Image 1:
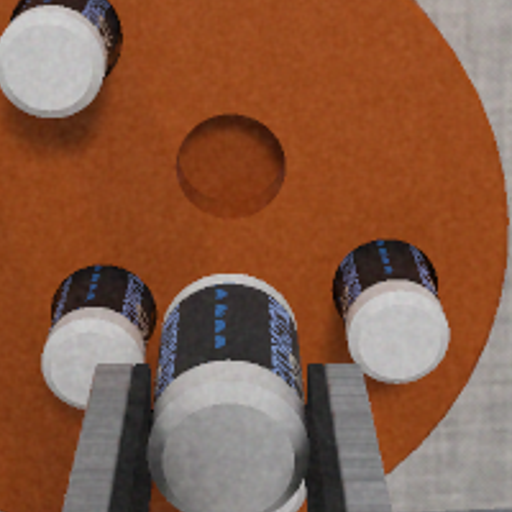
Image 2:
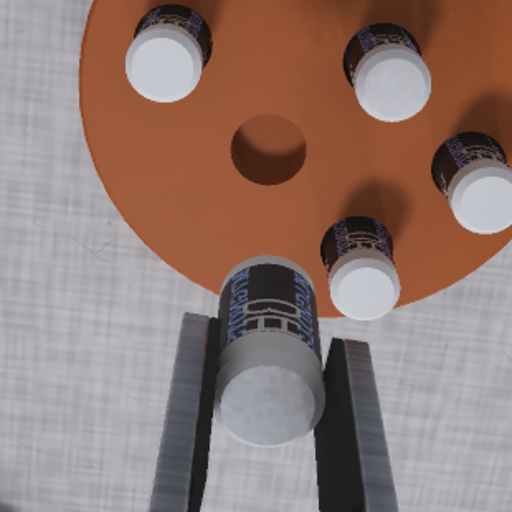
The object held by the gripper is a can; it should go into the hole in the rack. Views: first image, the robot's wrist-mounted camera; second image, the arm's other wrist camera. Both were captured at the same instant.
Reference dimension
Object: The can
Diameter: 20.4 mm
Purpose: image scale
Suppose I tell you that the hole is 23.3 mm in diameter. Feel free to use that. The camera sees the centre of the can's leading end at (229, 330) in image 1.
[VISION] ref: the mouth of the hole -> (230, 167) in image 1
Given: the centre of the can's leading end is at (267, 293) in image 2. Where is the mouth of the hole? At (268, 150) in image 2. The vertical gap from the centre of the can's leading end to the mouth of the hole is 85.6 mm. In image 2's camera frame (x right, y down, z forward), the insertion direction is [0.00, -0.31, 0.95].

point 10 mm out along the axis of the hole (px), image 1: (230, 181)
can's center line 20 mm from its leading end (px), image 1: (229, 391)
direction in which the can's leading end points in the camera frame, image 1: [-0.02, -0.34, 0.94]
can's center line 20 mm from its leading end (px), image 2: (267, 345)
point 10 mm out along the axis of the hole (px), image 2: (268, 162)
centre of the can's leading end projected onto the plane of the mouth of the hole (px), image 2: (268, 152)
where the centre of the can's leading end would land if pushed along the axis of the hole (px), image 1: (230, 163)

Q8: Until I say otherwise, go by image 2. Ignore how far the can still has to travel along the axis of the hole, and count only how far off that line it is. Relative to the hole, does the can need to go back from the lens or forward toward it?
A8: Forward toward the lens, 0.9 mm.

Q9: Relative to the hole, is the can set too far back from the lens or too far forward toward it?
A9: Too far back from the lens, 0.9 mm.
